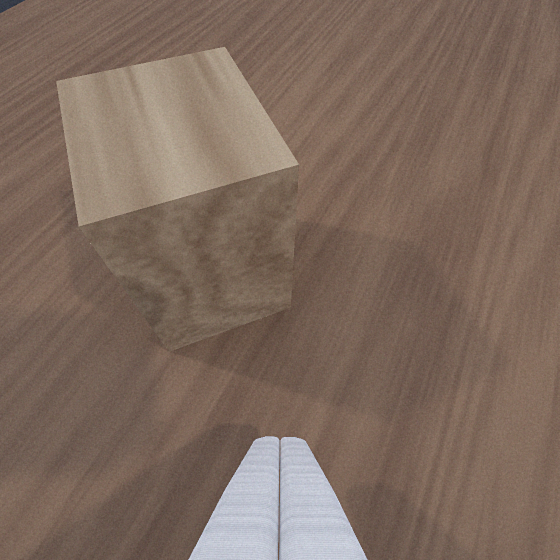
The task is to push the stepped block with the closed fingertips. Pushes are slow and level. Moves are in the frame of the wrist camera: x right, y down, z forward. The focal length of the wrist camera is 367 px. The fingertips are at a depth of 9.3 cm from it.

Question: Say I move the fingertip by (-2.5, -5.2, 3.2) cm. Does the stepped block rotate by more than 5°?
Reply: No.
